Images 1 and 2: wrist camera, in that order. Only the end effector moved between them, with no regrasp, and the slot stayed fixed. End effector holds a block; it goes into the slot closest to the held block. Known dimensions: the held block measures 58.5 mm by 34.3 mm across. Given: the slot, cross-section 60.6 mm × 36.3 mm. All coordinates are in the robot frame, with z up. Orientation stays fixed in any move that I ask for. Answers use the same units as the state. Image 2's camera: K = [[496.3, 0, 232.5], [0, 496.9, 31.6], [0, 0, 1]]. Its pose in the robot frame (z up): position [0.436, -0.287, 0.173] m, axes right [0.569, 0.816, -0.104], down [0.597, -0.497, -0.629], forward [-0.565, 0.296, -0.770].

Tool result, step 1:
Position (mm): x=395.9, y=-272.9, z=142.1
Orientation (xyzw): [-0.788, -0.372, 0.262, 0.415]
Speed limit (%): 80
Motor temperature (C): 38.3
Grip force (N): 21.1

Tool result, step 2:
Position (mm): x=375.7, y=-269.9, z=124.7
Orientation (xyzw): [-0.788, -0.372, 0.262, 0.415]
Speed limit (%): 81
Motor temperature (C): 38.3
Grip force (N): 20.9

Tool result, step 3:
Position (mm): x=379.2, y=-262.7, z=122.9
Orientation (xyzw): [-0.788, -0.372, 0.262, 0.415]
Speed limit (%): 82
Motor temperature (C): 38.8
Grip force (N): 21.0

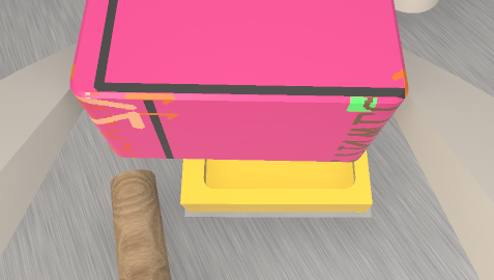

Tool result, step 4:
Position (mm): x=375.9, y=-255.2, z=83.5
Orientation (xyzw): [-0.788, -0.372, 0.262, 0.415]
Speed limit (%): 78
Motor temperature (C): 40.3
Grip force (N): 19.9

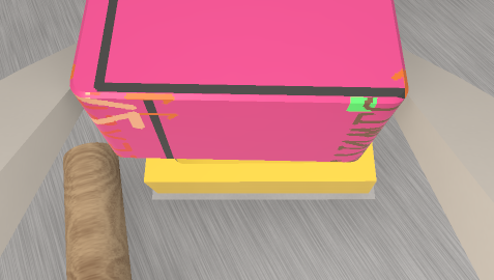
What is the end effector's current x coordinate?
375.9 mm
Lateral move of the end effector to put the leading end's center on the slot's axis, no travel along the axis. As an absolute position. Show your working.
Now at x=375.9, y=-255.2, z=83.5
Move by x=-7.7, y=10.0, z=2.3
x: 375.9 - 7.7 = 368.2
y: -255.2 + 10.0 = -245.2
z: 83.5 + 2.3 = 85.8
Answer: x=368.2, y=-245.2, z=85.8
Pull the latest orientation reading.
[-0.788, -0.372, 0.262, 0.415]
